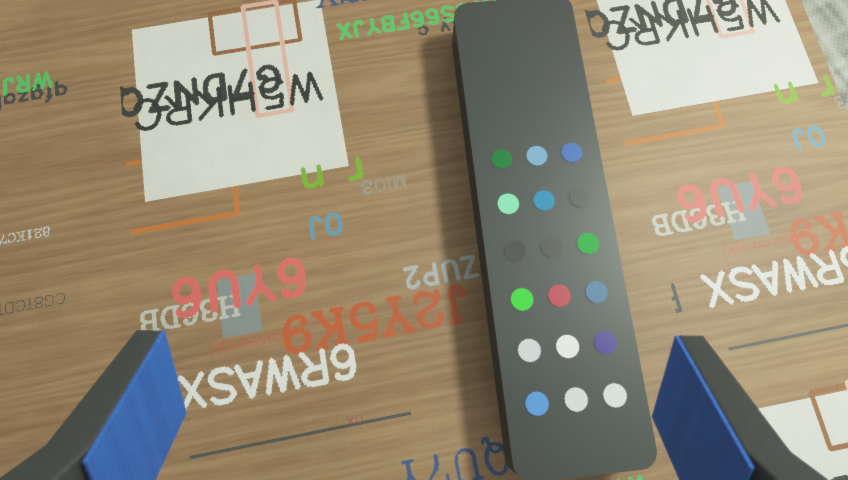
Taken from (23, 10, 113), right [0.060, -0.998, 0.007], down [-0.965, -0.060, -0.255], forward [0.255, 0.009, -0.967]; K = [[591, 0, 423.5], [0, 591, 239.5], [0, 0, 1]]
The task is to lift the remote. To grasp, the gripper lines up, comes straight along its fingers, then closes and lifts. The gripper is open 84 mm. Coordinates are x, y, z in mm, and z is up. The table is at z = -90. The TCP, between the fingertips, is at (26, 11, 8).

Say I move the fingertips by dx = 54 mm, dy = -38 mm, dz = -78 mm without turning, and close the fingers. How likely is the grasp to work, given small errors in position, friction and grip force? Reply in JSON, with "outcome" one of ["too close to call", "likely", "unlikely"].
{"outcome": "likely"}

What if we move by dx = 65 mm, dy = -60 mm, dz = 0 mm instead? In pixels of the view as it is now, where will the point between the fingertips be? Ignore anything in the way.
(740, 61)

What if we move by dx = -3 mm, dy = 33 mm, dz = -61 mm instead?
(298, 385)

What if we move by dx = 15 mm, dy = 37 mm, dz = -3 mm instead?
(223, 281)

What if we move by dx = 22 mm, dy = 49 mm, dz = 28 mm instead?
(77, 186)
